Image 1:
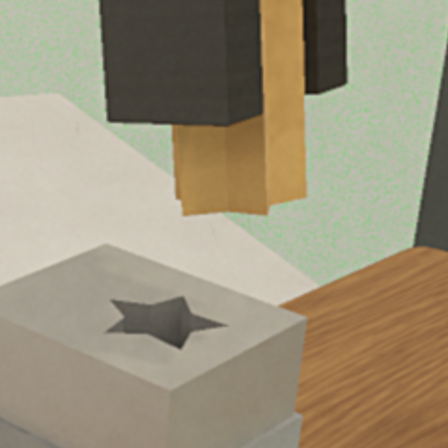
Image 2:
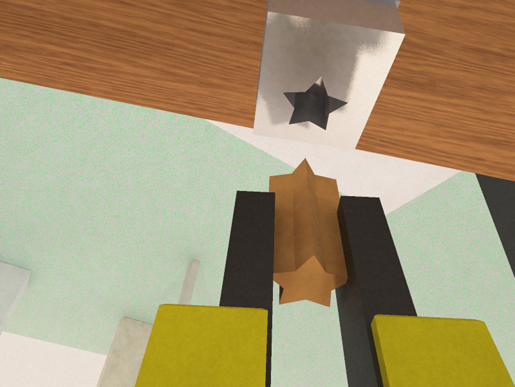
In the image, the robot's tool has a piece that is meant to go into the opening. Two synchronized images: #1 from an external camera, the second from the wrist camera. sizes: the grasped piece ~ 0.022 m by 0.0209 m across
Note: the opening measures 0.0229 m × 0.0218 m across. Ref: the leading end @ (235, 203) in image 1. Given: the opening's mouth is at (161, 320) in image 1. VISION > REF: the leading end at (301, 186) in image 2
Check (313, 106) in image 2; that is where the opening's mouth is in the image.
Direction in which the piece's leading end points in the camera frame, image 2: [0.04, -0.64, 0.77]
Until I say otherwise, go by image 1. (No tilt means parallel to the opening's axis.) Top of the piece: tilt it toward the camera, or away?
Toward
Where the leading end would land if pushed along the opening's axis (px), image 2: (303, 134)
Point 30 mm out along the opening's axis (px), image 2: (312, 168)
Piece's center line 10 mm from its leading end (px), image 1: (233, 142)
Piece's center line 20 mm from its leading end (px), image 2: (304, 229)
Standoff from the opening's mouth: 26.0 mm
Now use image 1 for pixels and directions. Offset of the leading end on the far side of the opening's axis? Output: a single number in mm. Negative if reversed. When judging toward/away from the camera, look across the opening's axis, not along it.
-8.0
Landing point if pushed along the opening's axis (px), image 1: (220, 345)
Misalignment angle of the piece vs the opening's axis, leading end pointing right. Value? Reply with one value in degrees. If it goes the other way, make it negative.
8
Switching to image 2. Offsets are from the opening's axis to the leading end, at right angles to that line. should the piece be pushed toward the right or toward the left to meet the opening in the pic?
toward the right
